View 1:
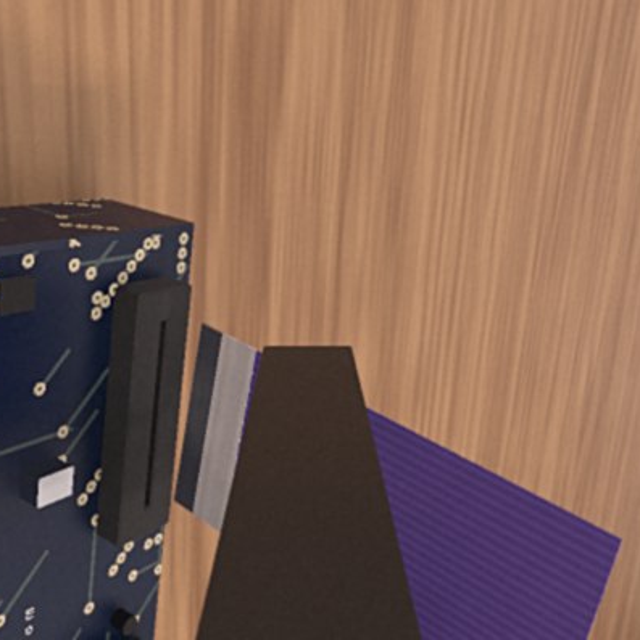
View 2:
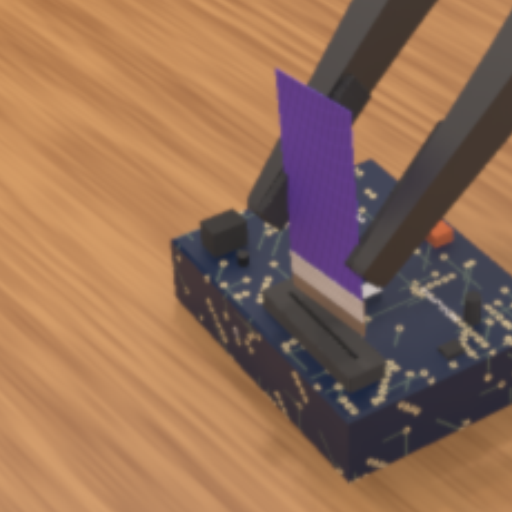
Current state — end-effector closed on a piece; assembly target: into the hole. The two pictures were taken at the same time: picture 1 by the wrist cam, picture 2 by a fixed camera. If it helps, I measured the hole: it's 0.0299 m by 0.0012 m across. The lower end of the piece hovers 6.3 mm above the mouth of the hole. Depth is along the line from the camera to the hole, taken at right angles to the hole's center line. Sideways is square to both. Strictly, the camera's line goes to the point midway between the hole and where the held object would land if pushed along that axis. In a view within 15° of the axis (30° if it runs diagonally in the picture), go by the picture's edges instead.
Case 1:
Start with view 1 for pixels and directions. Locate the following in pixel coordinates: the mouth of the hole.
[156, 416]
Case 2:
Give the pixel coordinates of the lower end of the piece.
[188, 414]
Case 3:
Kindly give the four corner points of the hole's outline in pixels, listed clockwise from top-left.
[162, 322], [167, 321], [150, 505], [145, 508]
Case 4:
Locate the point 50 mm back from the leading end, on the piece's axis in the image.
[501, 603]
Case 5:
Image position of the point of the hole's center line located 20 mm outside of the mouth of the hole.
[261, 465]
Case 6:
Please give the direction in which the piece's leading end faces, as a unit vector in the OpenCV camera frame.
[-0.77, -0.33, 0.55]
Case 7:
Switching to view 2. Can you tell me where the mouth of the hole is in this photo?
[322, 324]
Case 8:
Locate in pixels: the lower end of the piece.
[328, 309]
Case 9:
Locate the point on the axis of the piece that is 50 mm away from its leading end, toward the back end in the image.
[314, 127]
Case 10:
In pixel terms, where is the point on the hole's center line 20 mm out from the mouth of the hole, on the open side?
[320, 260]
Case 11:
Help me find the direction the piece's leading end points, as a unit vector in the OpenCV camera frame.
[0.08, 0.84, 0.54]
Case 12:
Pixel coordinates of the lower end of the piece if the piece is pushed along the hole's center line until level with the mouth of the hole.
[329, 329]
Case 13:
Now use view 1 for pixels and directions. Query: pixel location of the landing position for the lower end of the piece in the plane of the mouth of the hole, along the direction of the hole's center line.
[156, 400]
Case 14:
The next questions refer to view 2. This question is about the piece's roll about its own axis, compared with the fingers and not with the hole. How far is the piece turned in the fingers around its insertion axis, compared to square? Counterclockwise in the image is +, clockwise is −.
-10°
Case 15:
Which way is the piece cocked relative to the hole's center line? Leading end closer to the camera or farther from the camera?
closer
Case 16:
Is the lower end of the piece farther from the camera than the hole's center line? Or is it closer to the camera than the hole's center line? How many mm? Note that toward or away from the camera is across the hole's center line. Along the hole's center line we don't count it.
closer, 2 mm
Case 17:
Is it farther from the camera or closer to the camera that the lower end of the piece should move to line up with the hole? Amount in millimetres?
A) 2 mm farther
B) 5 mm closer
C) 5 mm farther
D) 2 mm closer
A
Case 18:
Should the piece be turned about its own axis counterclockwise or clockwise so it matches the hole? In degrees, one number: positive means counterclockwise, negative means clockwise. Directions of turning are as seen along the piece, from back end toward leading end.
-3
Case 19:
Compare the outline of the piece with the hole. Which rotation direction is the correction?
Clockwise
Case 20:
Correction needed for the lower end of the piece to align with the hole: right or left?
left
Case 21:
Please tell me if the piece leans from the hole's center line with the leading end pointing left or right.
right
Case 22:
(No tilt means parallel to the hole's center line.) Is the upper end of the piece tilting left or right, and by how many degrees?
Left, 2 degrees
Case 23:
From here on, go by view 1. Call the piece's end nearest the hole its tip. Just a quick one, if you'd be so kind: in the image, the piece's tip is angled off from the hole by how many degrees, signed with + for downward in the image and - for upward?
-6°
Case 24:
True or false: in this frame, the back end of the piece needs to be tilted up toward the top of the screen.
True
